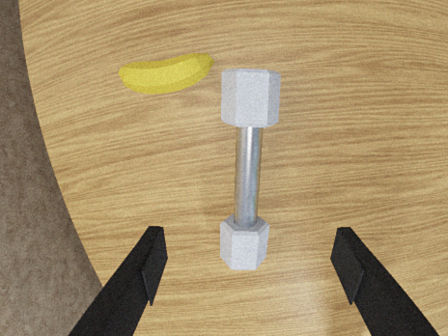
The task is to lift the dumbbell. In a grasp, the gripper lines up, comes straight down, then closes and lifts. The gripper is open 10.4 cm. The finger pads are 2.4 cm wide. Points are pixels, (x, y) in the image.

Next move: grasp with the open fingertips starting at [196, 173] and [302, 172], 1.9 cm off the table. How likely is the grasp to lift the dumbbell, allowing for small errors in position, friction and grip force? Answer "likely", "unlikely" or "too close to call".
too close to call
